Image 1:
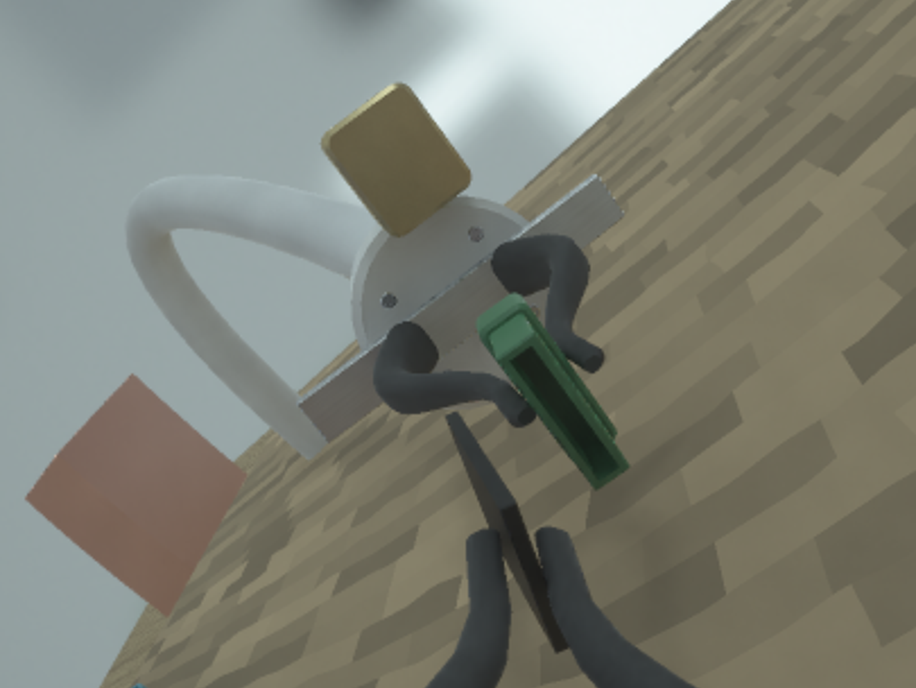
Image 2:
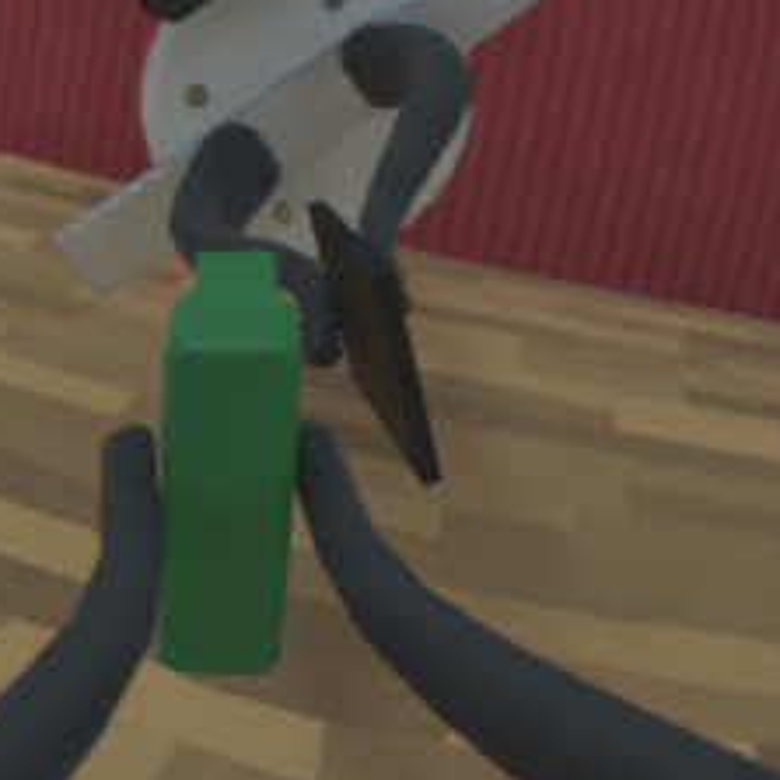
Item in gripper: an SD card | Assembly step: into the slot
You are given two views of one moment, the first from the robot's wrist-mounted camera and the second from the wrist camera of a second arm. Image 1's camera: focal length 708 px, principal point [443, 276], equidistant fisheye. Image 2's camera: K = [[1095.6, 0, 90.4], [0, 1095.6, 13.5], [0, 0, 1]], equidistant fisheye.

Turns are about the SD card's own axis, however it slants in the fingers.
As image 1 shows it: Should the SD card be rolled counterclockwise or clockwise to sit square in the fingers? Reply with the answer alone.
Clockwise
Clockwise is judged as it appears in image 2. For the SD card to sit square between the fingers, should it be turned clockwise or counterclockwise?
Counterclockwise
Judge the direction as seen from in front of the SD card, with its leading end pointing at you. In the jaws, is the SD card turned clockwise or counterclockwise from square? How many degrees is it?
20° clockwise
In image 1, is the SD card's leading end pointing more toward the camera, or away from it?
Away
